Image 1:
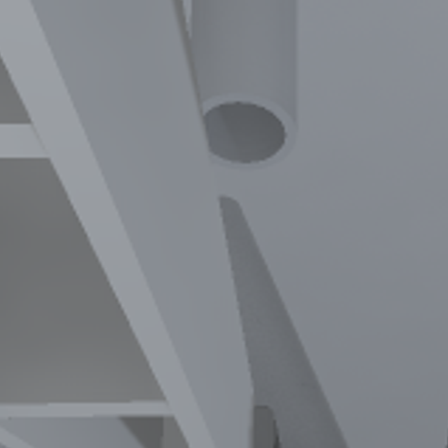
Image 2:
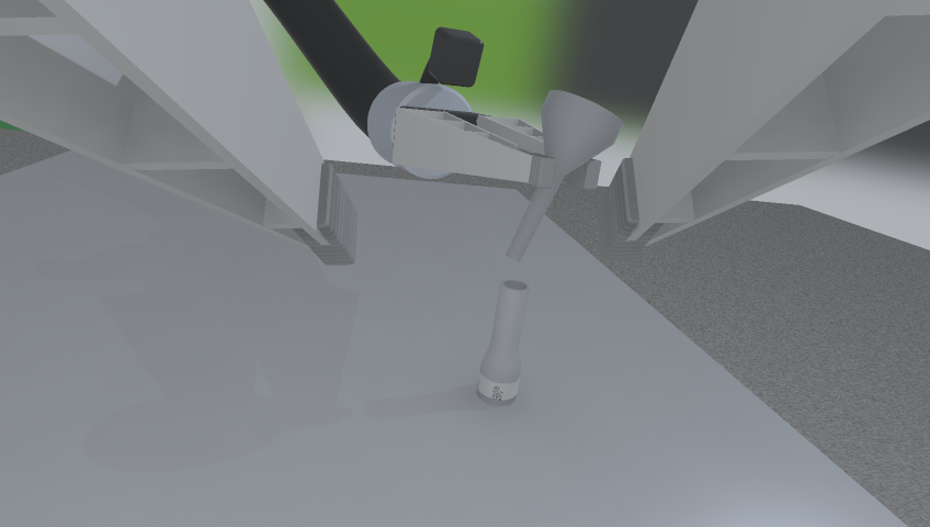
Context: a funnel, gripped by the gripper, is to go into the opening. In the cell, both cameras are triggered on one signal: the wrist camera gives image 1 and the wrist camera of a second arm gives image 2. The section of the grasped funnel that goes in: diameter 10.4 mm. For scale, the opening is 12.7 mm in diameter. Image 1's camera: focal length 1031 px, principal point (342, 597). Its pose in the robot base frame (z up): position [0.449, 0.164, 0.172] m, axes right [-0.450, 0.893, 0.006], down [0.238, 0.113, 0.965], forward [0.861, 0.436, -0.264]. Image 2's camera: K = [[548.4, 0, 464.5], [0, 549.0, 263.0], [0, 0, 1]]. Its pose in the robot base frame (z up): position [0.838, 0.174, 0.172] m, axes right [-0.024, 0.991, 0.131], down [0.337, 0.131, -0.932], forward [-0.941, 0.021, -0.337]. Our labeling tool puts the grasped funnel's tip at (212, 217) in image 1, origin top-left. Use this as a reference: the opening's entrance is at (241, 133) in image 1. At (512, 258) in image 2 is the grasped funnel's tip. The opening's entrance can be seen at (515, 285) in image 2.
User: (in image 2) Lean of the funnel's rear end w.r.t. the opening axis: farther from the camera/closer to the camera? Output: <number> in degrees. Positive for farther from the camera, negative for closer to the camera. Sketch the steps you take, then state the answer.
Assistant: If it were straight, the funnel would be seen about 72° from end-on
It's seen about 85° from end-on
Its rear end leans 85 - 72 = 13° farther from the camera, so its tip points closer to the camera
=> 13
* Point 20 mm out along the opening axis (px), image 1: (239, 254)
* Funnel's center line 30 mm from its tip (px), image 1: (286, 397)
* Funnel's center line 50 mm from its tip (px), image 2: (556, 169)
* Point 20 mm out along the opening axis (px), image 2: (521, 249)
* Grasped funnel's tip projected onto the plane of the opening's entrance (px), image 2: (508, 284)
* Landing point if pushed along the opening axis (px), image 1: (215, 128)
